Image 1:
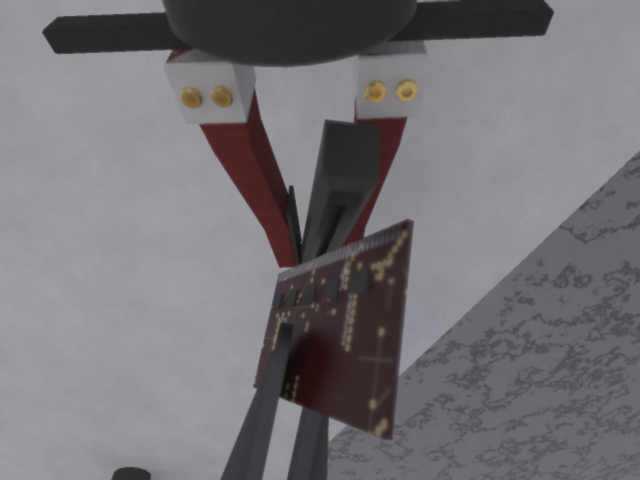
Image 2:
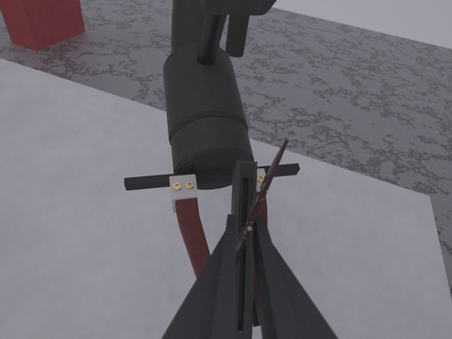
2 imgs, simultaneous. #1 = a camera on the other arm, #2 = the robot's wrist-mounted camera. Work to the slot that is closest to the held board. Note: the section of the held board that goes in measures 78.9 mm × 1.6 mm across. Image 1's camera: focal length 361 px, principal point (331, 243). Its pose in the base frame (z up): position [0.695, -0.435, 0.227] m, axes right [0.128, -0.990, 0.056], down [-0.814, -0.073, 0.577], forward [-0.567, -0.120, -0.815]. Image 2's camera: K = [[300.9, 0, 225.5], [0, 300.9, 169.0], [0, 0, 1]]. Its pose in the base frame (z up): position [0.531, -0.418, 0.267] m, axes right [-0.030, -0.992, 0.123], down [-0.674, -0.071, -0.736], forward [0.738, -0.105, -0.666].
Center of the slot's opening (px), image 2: (243, 250)
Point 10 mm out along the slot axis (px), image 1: (320, 278)
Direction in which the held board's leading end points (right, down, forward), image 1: [0.17, -0.93, 0.34]
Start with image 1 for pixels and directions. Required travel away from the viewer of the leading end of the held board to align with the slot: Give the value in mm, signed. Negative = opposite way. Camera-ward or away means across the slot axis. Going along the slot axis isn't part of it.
11.9
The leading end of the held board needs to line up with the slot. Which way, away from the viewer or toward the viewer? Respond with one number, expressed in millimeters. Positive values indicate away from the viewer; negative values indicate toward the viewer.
11.9
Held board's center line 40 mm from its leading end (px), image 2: (249, 227)
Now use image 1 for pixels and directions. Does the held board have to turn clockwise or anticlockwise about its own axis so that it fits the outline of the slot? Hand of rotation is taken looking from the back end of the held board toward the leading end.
Anticlockwise
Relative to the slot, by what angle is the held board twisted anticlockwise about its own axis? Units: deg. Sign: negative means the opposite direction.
-21
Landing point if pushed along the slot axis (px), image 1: (326, 240)
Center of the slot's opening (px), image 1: (322, 250)
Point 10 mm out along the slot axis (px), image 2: (246, 252)
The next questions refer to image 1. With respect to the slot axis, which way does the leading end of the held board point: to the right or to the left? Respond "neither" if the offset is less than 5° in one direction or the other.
Right
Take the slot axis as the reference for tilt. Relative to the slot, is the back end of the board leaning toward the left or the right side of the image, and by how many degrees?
Toward the left side, 7 degrees
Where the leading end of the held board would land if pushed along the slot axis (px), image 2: (244, 228)
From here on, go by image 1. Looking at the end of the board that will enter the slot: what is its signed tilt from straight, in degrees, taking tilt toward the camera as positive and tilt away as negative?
-3°
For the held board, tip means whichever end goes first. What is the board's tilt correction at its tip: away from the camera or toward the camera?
The tip needs 3° toward the camera.
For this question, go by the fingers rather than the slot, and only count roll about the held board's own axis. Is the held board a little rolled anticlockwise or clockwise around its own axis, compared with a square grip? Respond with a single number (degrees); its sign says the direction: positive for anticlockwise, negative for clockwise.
-21
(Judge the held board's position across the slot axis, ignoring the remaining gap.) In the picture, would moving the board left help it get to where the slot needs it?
Yes
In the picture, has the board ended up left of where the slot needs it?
No
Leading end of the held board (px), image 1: (326, 254)
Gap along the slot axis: 4.7 mm
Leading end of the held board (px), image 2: (245, 228)
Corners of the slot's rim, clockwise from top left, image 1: (333, 205), (346, 206), (316, 274), (309, 273)
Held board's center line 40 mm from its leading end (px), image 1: (301, 392)
